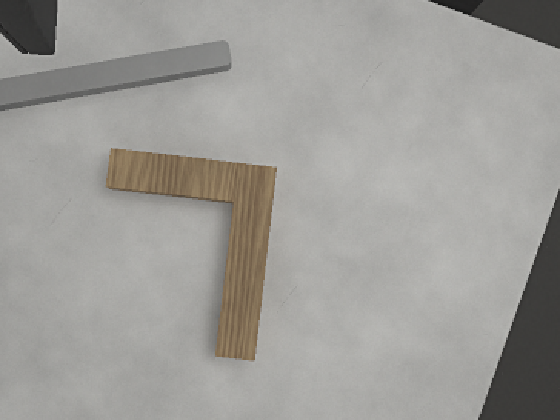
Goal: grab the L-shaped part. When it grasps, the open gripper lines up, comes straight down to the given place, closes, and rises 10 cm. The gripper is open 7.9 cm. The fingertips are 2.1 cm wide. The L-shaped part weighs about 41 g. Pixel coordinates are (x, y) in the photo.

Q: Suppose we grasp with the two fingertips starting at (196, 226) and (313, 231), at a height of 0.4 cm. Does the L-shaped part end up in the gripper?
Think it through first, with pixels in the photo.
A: Way in: clear.
The fingers overlap it by 0.9 cm from their tips.
Width at the pads: 2.7 cm
Once gripped, the pads press on it head-on.
Weight: about 41 g
Center of mass: (216, 226), 2.2 cm horizontally from the middle of where it's gripped
The pads can hold that.
Answer: Yes.
